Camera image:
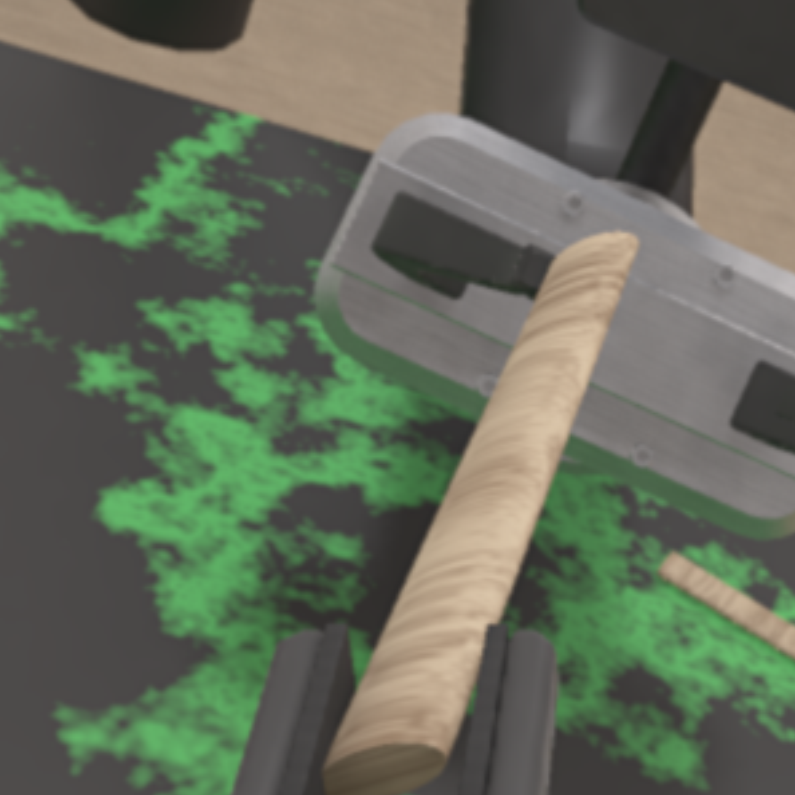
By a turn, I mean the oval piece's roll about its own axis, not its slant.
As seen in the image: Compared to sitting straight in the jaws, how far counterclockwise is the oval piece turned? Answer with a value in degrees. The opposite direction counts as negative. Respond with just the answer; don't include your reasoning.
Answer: 27
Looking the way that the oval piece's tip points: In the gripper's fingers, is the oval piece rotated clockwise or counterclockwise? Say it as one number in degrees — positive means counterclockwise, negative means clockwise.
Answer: 27
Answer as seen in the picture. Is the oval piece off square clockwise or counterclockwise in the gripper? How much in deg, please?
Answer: Counterclockwise, 27°
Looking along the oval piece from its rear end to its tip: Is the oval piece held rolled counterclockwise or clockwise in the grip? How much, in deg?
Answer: Counterclockwise, 27°
